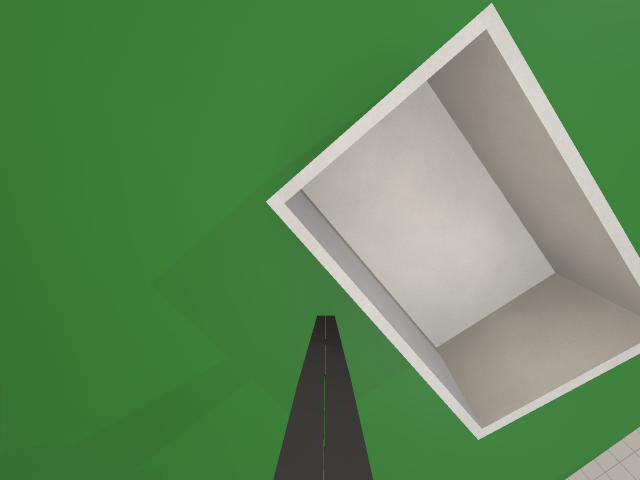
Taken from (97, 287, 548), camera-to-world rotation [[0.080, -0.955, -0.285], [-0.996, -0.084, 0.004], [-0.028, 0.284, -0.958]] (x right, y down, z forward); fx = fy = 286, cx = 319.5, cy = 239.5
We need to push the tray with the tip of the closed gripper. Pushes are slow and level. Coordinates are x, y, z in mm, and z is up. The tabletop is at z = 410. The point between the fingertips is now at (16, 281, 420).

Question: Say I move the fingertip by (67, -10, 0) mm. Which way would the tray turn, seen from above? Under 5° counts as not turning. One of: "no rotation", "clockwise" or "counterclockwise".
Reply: clockwise

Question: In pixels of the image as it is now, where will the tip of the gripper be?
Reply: (360, 192)

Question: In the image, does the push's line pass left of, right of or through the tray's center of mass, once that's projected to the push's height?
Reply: Left of it
